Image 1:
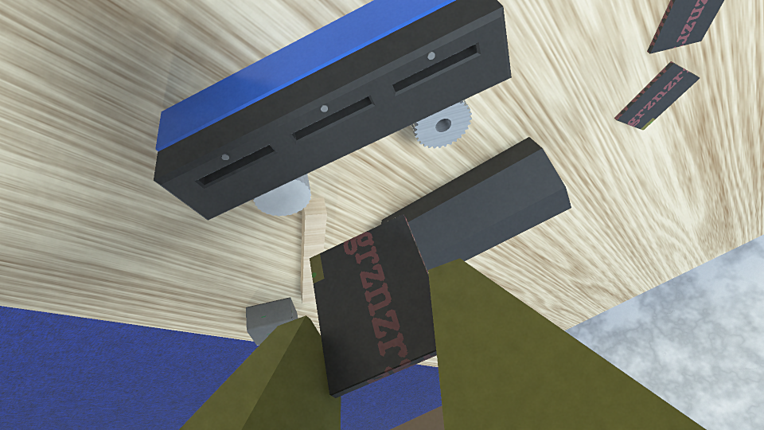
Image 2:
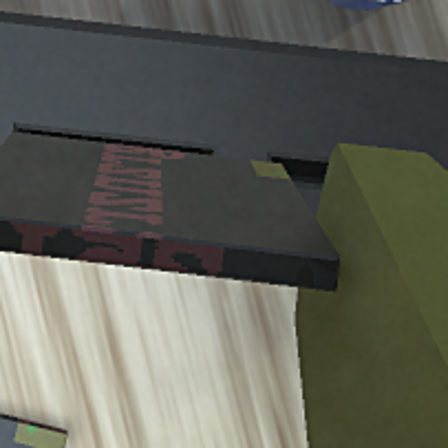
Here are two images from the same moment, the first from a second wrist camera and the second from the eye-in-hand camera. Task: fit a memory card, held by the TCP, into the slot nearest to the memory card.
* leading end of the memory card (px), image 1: (357, 238)
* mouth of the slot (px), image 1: (331, 120)
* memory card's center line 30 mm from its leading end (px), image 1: (390, 360)
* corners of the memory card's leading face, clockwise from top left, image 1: (309, 257), (403, 213), (406, 218), (313, 262)
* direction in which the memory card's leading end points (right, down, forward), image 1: [-0.24, -0.68, 0.69]
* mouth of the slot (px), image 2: (115, 150)
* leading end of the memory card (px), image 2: (145, 159)
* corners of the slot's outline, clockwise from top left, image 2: (18, 128), (214, 150), (212, 172), (15, 151)
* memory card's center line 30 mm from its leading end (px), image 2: (140, 243)
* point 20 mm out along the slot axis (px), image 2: (117, 162)
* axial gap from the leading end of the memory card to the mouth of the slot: 40 mm
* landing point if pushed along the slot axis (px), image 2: (132, 136)
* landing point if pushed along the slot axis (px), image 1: (328, 127)

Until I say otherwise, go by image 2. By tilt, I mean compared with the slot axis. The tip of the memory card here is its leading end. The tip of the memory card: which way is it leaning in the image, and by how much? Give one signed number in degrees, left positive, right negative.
-3°

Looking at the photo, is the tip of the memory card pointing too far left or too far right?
It's pointing too far right.

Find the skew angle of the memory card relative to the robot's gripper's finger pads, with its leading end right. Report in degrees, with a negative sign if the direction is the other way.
4

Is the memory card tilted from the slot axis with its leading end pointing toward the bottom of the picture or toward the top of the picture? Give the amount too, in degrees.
up, 6 deg

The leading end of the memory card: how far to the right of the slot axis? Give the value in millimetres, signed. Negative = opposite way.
2

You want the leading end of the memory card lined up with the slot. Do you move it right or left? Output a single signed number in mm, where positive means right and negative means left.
-2

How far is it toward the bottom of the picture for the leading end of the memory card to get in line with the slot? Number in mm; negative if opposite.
2

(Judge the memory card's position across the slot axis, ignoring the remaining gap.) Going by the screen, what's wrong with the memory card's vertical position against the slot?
It's high

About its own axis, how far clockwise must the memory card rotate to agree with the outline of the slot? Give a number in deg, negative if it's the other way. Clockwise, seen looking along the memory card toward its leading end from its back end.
0

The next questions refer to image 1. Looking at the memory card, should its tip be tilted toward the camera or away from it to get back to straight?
toward

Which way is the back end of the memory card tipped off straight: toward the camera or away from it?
The back end is tipped toward the camera.
